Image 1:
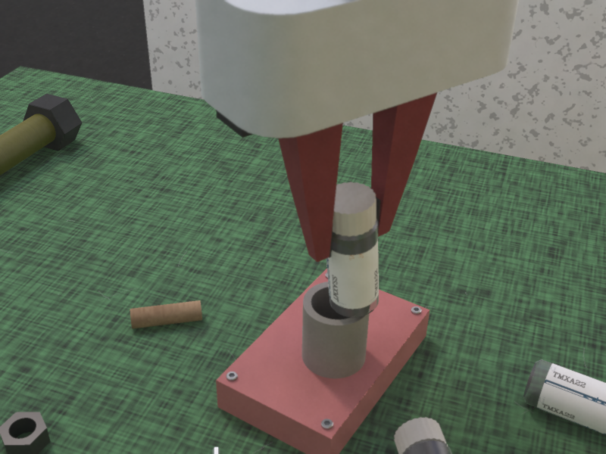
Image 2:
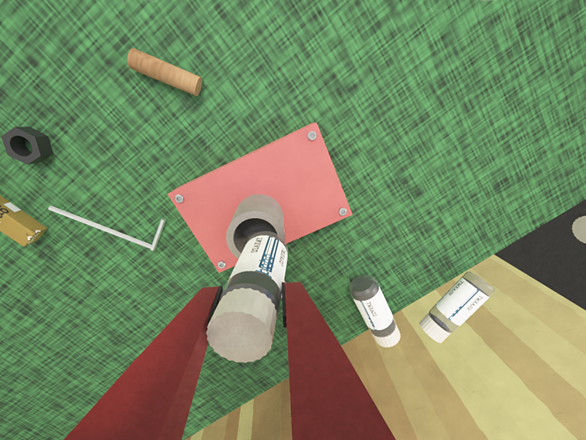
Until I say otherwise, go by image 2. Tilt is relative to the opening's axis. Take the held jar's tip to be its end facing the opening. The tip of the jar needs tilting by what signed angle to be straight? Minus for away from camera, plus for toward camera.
-2°
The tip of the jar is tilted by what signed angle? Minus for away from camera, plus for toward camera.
+2°
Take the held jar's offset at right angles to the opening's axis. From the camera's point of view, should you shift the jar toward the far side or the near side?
The near side
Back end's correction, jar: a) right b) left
a
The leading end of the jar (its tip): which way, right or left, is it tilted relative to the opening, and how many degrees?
Right, 6°
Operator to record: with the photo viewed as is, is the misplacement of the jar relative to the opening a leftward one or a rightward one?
Rightward
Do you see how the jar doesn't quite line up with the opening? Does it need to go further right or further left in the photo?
It needs to go further left.
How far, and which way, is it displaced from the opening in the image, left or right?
7.0 mm right
